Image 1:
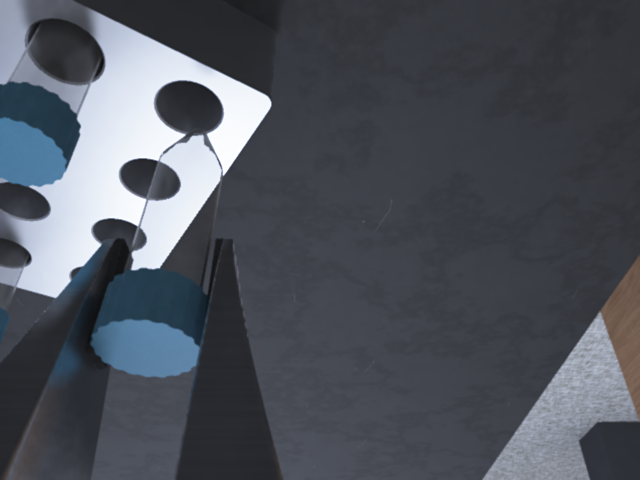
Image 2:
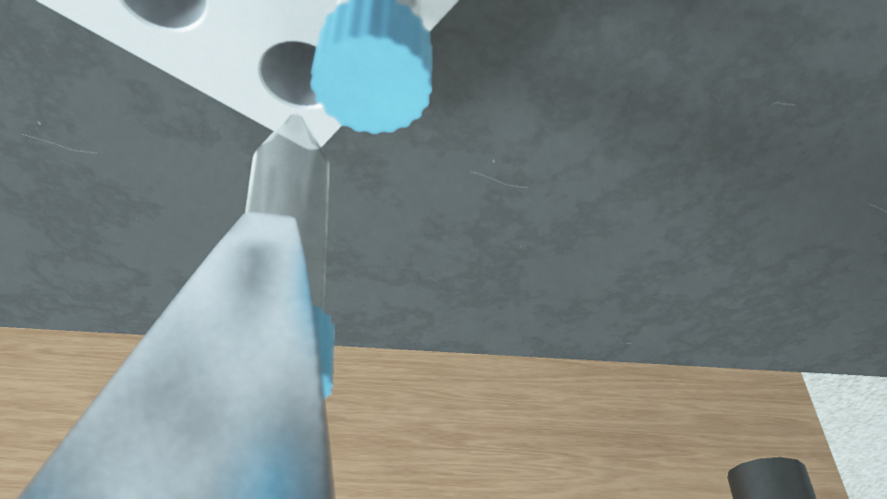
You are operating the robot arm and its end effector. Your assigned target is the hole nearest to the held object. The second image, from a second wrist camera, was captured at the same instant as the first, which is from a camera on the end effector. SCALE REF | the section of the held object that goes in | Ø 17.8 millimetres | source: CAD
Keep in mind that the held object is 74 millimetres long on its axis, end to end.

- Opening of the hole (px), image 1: [189, 109]
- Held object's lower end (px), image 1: [199, 134]
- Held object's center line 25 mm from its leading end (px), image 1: [185, 191]
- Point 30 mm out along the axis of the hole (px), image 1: [173, 179]
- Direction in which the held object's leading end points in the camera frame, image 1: [0.00, -0.73, 0.68]
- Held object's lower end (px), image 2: [295, 120]
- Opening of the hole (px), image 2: [300, 76]
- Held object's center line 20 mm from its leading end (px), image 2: [290, 177]
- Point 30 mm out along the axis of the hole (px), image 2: [282, 157]
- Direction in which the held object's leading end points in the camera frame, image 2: [-0.08, -0.79, 0.61]
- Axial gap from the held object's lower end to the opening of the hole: 11.7 mm
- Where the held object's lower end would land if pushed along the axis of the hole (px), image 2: [301, 91]
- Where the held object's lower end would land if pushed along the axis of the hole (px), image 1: [204, 108]

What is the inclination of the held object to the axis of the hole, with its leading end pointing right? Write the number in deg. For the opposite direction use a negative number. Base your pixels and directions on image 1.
2

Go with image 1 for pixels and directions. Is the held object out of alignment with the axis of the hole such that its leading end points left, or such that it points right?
Right

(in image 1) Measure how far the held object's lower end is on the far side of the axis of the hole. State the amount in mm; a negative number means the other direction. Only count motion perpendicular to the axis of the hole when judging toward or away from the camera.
-1.8

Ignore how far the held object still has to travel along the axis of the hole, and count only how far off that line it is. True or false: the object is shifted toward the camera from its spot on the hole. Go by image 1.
True

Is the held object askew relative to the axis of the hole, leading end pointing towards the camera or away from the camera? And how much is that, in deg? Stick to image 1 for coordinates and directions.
4° away

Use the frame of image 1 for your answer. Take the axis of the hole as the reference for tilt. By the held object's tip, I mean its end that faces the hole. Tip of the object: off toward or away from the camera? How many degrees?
Away, 4°

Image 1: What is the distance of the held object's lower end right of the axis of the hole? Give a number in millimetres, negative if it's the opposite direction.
4.4

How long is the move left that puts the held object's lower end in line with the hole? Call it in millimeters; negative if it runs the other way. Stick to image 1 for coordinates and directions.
4.4
